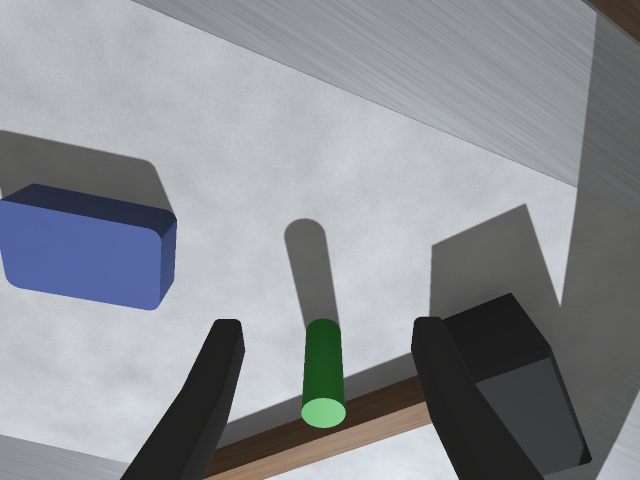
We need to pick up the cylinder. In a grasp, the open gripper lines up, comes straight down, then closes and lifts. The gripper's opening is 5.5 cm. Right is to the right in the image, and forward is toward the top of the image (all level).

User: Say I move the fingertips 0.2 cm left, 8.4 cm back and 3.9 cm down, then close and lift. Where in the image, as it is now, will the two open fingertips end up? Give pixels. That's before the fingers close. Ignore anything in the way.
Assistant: [268, 408] and [374, 408]

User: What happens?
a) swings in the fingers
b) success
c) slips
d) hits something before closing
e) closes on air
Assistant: b

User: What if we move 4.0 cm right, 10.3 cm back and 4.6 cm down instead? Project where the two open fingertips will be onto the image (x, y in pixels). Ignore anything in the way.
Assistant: [347, 422] and [446, 421]

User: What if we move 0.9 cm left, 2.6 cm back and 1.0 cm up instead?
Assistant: [218, 414] and [382, 413]

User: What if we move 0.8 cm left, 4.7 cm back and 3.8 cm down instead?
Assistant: [250, 357] and [367, 356]

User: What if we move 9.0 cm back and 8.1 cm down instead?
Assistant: [280, 356] and [369, 356]

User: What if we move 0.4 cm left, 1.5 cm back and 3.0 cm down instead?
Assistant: [251, 316] and [384, 314]

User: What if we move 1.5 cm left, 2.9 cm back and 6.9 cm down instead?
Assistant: [244, 287] and [349, 286]
